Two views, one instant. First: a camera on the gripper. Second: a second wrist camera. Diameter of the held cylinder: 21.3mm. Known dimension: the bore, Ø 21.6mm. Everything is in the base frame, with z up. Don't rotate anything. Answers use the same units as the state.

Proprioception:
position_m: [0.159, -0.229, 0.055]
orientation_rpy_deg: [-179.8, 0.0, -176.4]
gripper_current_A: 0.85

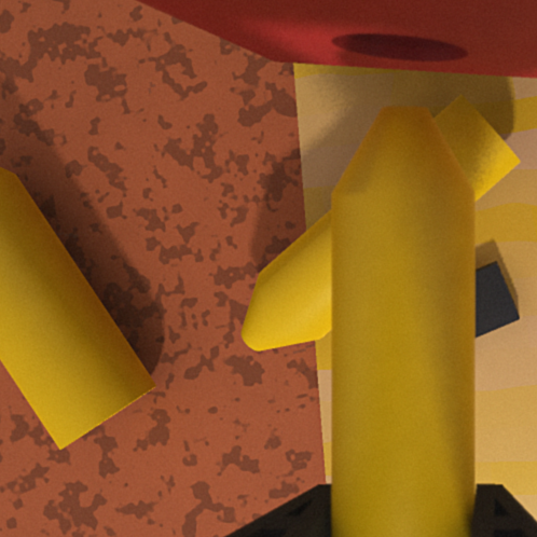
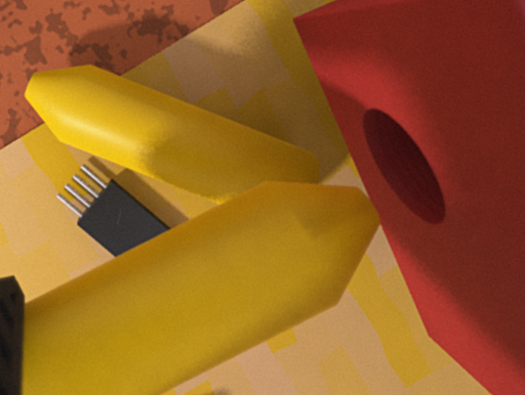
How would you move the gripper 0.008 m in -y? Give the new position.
[0.159, -0.237, 0.055]
